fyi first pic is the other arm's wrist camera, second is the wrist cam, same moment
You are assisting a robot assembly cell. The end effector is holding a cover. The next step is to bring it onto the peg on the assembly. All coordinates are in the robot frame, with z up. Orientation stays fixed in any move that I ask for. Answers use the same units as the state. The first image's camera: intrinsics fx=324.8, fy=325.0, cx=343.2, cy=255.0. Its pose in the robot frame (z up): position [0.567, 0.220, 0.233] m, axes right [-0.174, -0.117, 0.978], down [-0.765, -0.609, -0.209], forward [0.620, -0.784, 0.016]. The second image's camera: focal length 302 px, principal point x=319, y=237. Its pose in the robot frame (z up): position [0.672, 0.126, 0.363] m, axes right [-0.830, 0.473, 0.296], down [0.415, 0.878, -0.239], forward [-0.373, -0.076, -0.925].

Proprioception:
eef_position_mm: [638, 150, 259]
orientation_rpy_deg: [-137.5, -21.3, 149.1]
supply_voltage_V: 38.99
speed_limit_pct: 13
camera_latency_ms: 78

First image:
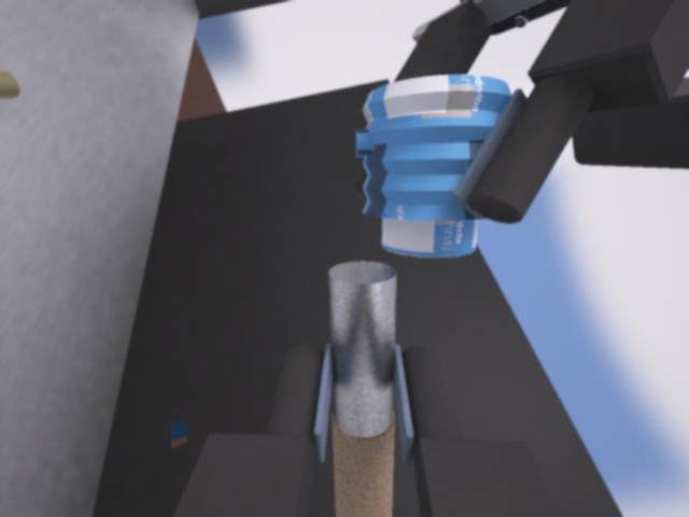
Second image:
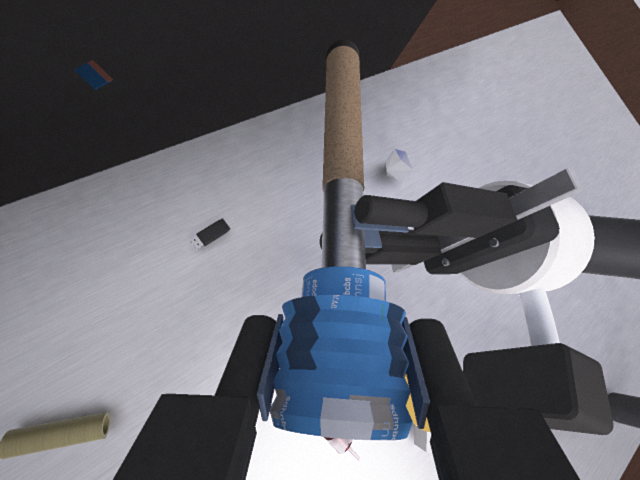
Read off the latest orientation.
[-137.5, -21.3, 149.1]
